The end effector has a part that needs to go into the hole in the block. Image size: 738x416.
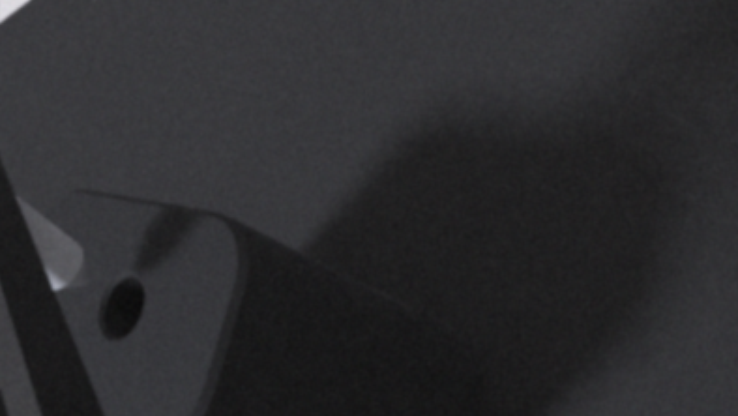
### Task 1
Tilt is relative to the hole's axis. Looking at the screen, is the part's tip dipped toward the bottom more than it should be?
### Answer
Yes

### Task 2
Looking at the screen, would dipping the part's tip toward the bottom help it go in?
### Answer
No

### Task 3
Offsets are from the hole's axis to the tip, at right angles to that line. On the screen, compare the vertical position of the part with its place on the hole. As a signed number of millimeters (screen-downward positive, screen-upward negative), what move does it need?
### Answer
+1 mm

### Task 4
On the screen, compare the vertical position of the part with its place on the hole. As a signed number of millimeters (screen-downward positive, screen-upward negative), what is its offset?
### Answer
-1 mm

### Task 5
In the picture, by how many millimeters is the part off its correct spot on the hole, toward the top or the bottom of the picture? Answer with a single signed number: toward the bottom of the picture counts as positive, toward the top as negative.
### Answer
-1 mm

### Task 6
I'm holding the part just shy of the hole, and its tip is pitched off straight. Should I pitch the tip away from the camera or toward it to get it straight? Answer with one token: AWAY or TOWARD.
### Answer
TOWARD

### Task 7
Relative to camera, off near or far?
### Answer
Far

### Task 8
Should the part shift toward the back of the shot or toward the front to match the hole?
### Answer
Toward the front

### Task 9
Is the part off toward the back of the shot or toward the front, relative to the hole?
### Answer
Toward the back
